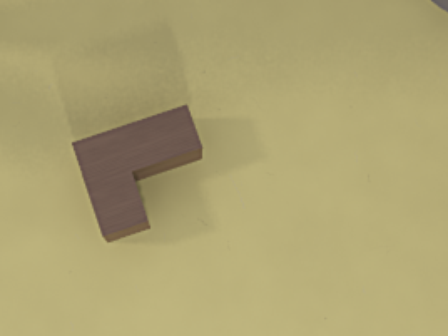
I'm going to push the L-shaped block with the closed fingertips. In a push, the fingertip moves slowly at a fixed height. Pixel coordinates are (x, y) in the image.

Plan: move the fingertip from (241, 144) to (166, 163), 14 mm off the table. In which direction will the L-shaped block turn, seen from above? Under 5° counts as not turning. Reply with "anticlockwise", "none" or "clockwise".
none
